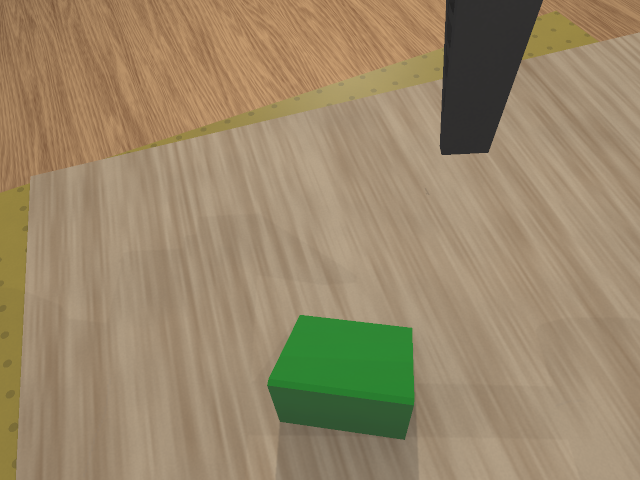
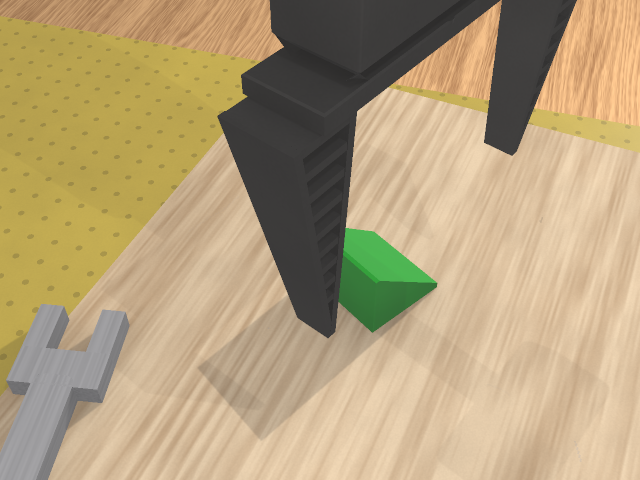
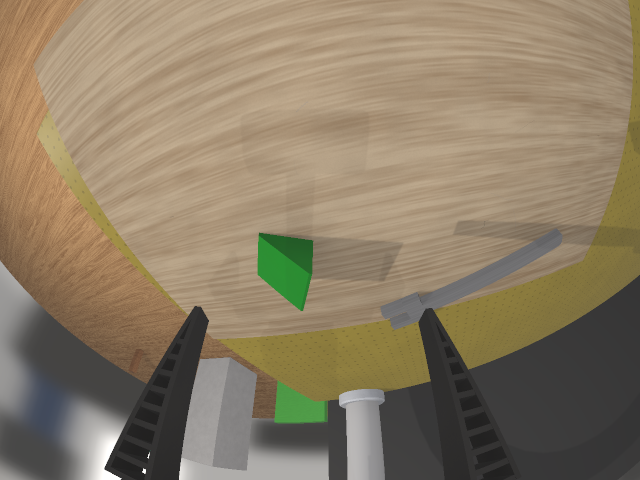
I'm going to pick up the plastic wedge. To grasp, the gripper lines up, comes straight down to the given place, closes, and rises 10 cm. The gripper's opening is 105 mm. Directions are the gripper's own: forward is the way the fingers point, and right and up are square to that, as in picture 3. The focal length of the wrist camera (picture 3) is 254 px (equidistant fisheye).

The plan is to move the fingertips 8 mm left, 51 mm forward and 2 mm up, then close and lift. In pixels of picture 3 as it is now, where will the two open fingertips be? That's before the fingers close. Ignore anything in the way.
(217, 242) and (388, 242)

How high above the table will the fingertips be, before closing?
24 mm

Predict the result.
The fingers miss it, and close on air.

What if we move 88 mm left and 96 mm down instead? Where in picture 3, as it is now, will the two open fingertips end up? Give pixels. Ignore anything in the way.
(155, 364) and (269, 382)

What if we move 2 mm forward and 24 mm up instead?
(189, 277) and (436, 279)
